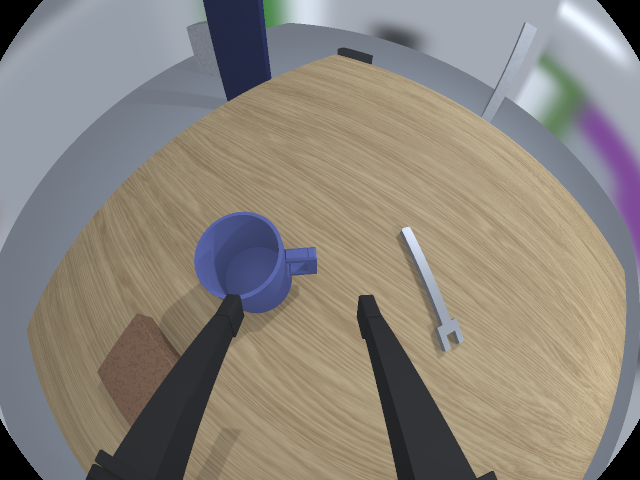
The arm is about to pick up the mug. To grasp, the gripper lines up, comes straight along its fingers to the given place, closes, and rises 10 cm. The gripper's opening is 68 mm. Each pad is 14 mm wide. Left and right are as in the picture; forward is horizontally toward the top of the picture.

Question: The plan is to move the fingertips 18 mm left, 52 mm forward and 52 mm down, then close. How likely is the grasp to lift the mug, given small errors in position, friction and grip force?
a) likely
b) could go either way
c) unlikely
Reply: a

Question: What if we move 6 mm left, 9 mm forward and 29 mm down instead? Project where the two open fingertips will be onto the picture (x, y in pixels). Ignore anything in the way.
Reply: (247, 300) and (341, 301)

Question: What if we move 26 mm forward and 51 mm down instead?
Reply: (264, 285) and (345, 285)
